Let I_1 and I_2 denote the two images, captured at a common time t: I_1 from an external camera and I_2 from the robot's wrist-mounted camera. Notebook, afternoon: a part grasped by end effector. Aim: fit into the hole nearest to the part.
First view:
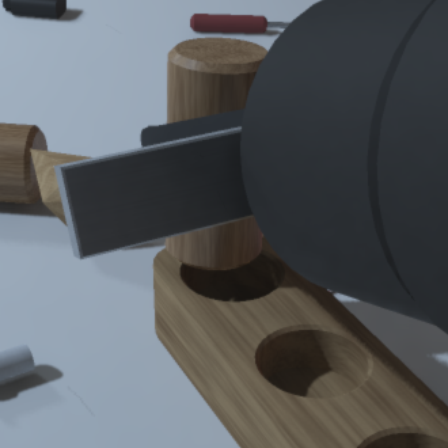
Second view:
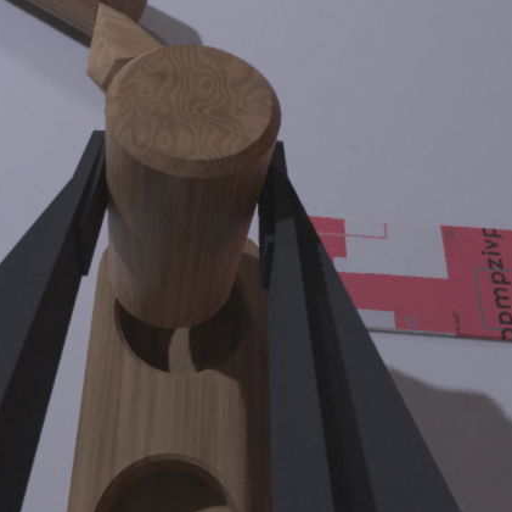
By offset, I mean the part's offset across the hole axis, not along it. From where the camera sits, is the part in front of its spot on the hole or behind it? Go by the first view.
behind
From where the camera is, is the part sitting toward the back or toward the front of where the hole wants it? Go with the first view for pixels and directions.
back
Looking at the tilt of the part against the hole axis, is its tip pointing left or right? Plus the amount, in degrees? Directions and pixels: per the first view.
1° left
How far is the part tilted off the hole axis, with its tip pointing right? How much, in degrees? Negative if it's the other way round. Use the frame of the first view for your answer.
-1
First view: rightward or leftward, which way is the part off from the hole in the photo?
leftward
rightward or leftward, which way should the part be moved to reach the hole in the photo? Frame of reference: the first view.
rightward
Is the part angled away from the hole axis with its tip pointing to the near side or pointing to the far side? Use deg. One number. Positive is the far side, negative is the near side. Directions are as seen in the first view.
-6
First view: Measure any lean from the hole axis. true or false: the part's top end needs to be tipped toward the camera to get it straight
true
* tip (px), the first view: (213, 250)
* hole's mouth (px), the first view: (232, 271)
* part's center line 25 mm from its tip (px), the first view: (216, 175)
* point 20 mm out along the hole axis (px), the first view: (233, 214)
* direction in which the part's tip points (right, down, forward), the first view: [-0.05, 0.84, 0.54]
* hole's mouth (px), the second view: (182, 309)
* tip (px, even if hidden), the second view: (171, 273)
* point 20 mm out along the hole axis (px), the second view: (182, 275)
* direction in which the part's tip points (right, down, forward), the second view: [-0.06, 0.59, 0.80]
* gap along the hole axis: 4.2 mm
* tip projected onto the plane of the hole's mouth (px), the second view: (171, 280)
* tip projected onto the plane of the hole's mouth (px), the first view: (213, 262)
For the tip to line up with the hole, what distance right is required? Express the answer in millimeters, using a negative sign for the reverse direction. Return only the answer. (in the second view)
+2.6
